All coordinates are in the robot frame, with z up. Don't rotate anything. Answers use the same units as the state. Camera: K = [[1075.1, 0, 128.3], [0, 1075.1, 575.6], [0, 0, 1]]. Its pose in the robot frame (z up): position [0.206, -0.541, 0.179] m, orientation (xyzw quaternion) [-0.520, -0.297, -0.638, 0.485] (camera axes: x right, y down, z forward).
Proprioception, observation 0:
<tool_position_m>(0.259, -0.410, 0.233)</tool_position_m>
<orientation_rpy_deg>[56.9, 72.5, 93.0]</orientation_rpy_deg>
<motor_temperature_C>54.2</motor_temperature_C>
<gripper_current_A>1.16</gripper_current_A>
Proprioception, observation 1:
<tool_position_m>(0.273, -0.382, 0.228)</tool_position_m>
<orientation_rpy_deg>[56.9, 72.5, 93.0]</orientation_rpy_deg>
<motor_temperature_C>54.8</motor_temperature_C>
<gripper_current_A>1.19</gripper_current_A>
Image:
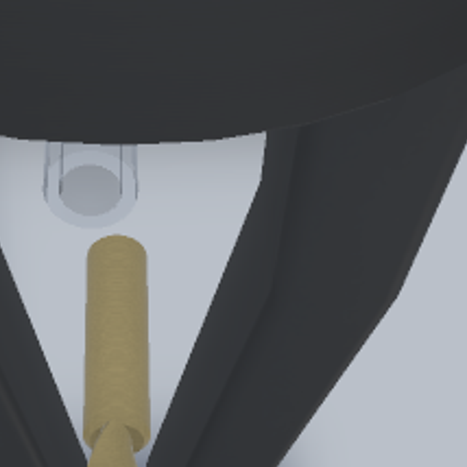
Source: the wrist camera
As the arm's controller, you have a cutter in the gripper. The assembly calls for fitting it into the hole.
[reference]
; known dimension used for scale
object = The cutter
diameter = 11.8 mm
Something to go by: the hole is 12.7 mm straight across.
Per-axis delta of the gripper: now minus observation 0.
(0.014, 0.028, -0.005)

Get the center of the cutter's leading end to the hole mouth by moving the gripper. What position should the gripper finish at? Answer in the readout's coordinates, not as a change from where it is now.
(0.262, -0.369, 0.227)
